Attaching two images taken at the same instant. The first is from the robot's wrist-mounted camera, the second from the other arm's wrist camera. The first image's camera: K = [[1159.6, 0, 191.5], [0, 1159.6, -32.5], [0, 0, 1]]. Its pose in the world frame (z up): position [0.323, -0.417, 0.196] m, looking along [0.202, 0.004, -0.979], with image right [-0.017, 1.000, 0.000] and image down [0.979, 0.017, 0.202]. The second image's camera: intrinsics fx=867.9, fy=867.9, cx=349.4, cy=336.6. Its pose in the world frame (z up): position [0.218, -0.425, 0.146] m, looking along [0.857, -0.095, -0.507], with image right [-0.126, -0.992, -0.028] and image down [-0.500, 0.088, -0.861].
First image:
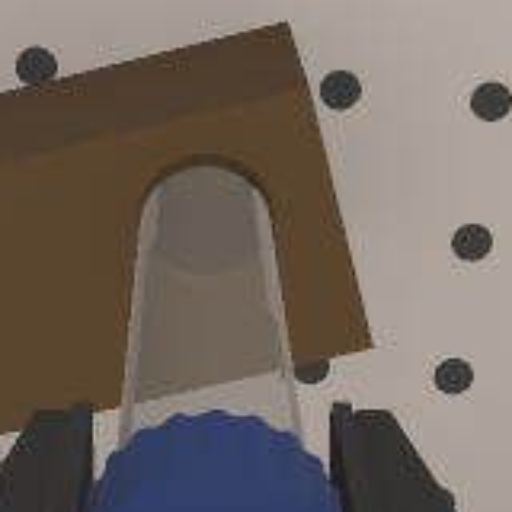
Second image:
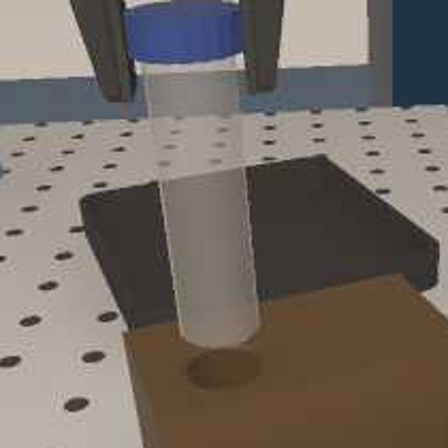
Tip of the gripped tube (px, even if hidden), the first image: (205, 224)
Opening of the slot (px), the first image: (206, 220)
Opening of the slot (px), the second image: (224, 365)
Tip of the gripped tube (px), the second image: (220, 330)
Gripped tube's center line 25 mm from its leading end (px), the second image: (208, 225)
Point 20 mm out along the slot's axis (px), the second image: (215, 289)
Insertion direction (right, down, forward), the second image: [0.03, 0.86, 0.51]
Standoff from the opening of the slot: 12.1 mm
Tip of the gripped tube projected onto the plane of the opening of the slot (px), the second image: (225, 375)
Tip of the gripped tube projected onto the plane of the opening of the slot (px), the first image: (204, 189)

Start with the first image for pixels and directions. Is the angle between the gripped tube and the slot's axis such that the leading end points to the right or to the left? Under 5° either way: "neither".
neither

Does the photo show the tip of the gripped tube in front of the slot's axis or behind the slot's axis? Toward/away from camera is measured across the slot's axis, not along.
In front
